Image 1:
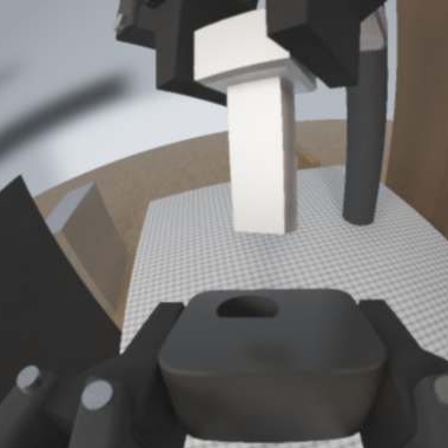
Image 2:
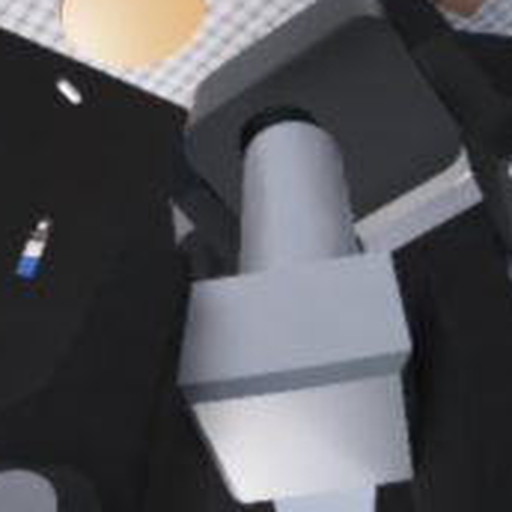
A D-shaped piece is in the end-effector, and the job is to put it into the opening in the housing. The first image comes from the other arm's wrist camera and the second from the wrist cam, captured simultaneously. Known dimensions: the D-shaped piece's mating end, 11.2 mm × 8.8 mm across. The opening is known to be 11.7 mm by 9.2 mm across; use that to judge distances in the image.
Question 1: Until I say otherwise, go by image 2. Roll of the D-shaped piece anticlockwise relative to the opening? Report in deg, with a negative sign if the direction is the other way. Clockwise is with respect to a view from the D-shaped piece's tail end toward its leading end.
-23.9
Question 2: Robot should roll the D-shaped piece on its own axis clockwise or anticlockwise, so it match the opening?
anticlockwise
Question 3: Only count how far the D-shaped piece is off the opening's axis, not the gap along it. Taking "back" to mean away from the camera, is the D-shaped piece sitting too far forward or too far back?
too far forward
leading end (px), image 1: (266, 228)
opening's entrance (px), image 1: (247, 308)
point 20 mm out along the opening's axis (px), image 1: (242, 197)
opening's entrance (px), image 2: (281, 143)
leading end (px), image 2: (292, 165)
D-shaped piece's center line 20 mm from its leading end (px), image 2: (301, 283)
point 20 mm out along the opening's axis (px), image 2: (285, 230)
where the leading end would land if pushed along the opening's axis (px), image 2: (288, 111)
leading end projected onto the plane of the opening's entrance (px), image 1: (267, 300)
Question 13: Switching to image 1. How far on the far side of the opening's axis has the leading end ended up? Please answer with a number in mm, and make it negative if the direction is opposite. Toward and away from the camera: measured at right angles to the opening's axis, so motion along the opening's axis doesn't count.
+3.2
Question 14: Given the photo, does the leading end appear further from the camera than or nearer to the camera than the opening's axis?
further
